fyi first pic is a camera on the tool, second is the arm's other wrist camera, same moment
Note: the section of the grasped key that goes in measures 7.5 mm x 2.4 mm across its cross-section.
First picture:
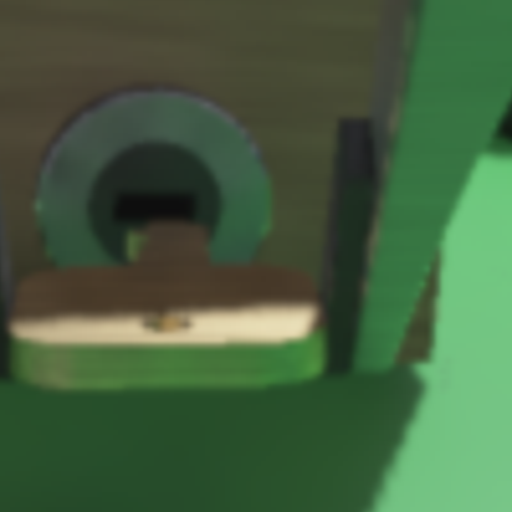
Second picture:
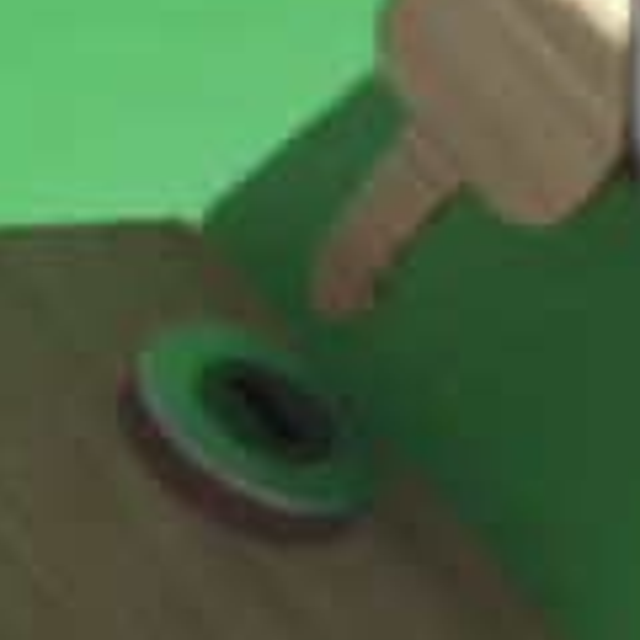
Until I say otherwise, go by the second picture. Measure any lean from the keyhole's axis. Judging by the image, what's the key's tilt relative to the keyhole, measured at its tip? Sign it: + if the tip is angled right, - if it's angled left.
-5°
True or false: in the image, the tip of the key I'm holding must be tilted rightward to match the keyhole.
True
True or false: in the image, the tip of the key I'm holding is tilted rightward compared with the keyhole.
False
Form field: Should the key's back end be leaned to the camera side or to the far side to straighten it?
The back end should be leaned 4° to the far side.
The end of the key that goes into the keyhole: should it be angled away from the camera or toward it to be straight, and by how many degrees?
Toward the camera, 4°
